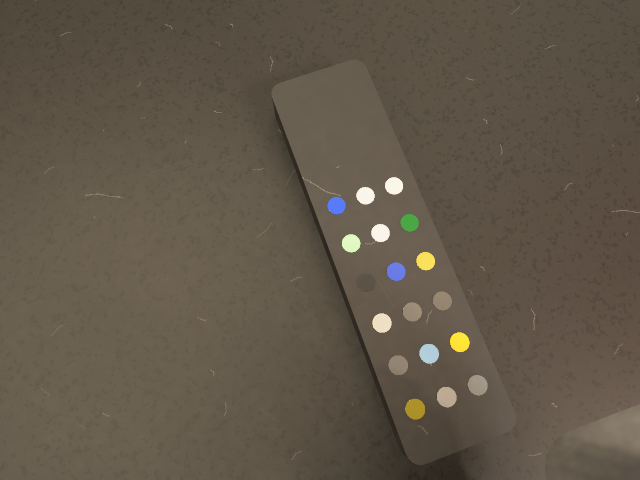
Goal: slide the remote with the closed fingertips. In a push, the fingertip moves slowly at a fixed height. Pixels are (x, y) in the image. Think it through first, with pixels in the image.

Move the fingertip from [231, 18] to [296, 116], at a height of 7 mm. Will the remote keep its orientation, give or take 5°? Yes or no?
Center of mass: [381, 247]
The line of the push goes through the center of mass.
That leaves almost no lever to turn it.
Answer: Yes
